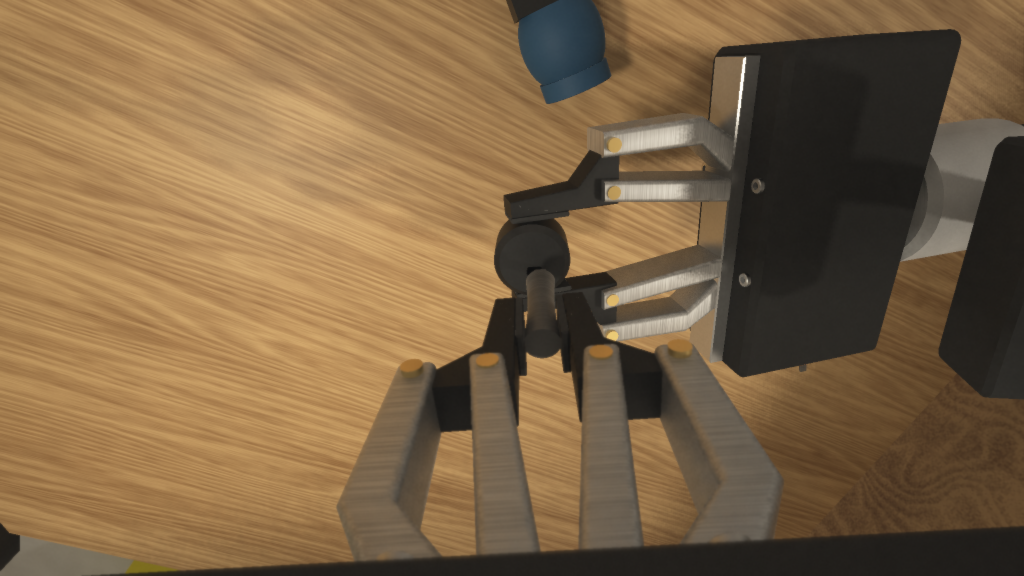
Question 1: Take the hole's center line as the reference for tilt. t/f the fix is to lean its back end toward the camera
false

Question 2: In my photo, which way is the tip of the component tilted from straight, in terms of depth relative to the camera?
Away from the camera

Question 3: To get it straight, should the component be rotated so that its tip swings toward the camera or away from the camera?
Toward the camera

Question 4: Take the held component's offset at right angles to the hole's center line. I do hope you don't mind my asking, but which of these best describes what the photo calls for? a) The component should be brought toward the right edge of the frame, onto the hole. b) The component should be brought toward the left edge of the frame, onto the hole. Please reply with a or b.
b
